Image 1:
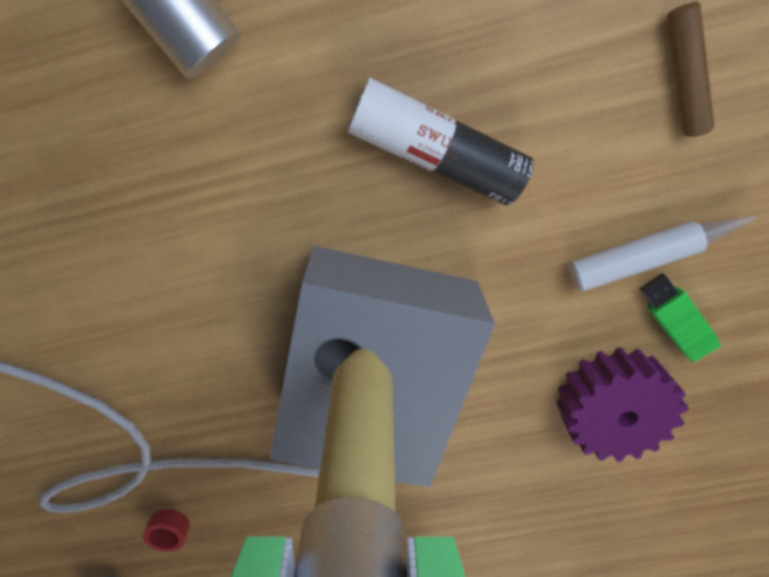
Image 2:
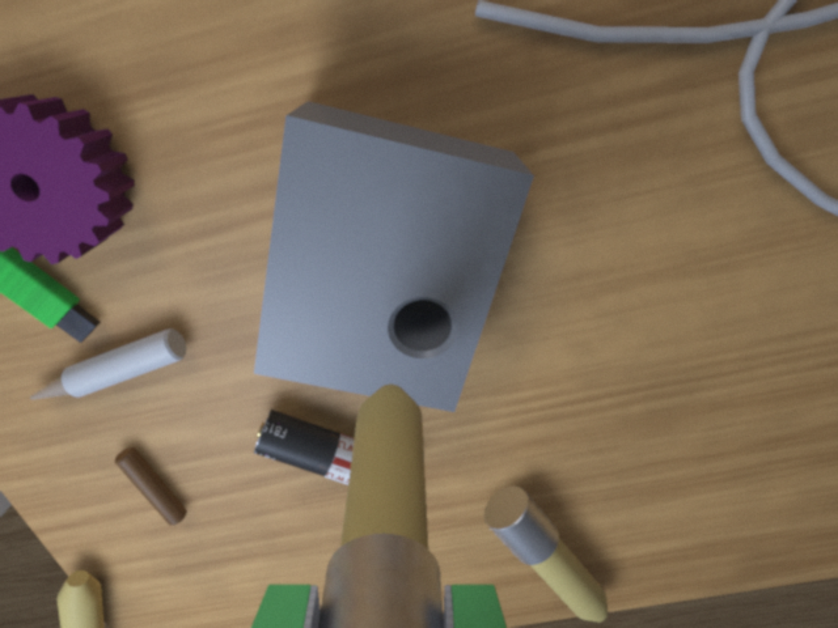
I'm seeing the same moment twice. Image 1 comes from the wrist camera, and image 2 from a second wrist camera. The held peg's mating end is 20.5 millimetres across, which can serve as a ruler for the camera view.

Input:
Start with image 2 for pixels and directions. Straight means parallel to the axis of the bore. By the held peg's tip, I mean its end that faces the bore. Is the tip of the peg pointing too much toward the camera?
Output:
No
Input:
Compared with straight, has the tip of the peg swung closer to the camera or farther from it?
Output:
farther
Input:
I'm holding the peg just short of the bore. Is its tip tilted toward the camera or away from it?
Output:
Away from the camera.
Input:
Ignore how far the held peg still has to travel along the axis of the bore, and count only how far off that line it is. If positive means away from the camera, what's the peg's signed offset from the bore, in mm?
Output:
+15.3 mm
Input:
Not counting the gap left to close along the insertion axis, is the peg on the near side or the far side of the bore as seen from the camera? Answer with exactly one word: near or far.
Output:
far
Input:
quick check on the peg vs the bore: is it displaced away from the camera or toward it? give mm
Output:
away from the camera, 15.3 mm
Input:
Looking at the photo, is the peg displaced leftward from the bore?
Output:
Yes
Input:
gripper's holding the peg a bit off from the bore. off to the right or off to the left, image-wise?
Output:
to the left
